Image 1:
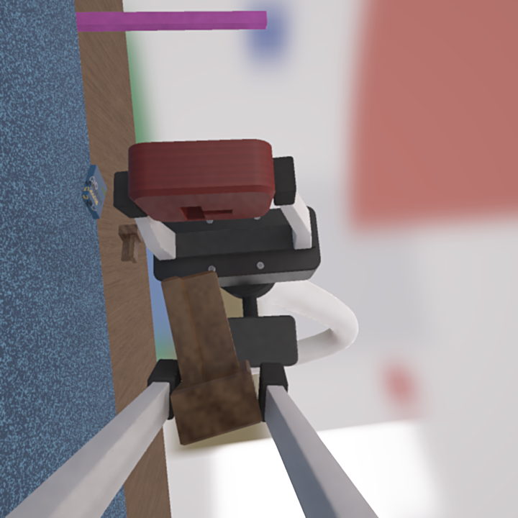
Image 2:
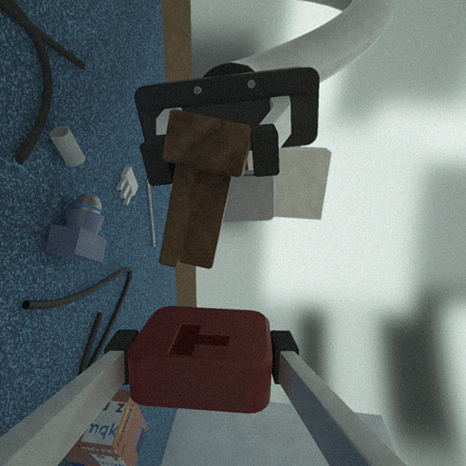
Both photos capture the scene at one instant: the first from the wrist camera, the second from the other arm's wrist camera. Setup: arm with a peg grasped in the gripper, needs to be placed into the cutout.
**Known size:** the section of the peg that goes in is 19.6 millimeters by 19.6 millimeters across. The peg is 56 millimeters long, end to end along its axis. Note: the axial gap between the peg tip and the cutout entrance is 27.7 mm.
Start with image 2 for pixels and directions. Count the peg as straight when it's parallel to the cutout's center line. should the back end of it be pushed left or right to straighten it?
left
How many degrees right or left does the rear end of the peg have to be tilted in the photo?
11.1° left.
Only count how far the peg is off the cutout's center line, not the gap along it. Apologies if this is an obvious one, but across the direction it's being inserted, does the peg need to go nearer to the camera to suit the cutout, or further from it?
nearer
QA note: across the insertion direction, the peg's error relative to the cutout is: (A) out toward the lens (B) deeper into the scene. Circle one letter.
B
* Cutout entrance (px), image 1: [207, 213]
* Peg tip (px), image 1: [190, 275]
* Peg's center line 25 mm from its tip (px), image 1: [205, 339]
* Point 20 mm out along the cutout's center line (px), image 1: [209, 258]
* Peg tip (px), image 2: [188, 263]
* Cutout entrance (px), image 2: [201, 338]
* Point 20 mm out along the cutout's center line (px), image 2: [201, 291]
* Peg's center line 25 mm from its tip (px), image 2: [200, 203]
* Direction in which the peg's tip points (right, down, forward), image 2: [-0.21, 0.96, 0.19]
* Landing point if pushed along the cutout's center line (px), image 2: [189, 324]
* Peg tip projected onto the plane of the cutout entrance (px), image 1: [188, 207]
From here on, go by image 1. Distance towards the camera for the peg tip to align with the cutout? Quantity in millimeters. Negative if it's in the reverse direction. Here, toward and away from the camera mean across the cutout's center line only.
-9.0
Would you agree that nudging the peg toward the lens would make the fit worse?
Yes
